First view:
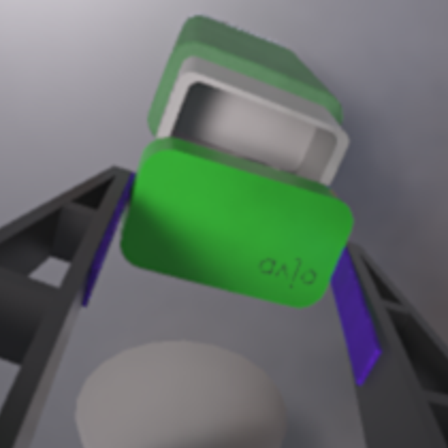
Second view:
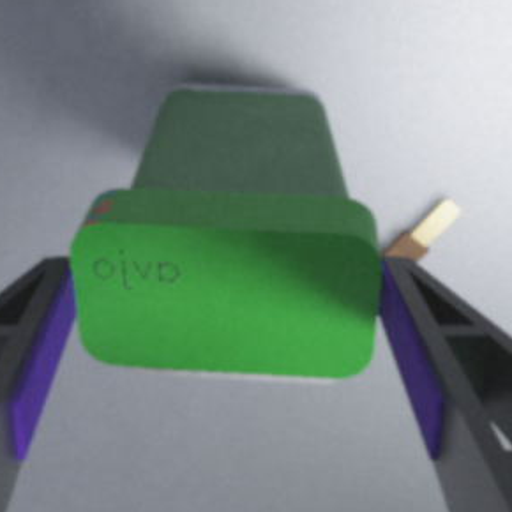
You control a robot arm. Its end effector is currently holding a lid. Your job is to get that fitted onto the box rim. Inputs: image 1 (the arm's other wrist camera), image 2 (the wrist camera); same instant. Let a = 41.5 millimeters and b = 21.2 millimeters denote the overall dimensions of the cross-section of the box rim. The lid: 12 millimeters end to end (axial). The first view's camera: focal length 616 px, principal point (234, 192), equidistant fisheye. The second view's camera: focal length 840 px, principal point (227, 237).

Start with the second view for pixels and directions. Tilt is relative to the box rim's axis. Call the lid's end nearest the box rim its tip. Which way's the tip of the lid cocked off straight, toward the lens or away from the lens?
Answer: Toward
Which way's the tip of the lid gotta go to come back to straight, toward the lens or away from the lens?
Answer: Away
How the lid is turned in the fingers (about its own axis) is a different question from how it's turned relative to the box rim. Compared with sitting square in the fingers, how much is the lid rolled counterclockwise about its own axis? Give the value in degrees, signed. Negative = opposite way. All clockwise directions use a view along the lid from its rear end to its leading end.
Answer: 0
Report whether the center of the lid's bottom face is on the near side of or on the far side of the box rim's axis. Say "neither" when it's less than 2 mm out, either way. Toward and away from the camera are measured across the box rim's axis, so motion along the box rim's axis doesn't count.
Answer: near side
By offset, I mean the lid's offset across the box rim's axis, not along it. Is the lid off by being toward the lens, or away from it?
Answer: Toward the lens, 15.7 mm.
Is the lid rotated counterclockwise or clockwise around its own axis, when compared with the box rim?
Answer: counterclockwise
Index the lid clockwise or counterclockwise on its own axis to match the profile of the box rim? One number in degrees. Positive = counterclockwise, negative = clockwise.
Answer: -2
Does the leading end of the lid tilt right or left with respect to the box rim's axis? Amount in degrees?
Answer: right, 4°
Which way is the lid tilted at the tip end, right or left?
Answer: Right
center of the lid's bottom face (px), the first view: (231, 214)
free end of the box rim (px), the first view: (252, 144)
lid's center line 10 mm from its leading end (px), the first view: (237, 230)
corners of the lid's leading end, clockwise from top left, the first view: (149, 130), (343, 189), (303, 289), (115, 239)
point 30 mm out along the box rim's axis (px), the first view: (263, 191)
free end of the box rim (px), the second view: (233, 329)
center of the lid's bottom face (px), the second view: (231, 263)
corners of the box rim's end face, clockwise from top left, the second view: (116, 270), (355, 282), (343, 384), (118, 373)
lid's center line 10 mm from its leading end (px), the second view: (224, 296)
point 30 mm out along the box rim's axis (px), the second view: (228, 434)
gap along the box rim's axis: 5.4 mm
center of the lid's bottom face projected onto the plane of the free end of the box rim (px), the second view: (232, 249)
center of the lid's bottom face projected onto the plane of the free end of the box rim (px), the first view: (230, 205)
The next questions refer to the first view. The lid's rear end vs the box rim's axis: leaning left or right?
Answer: right
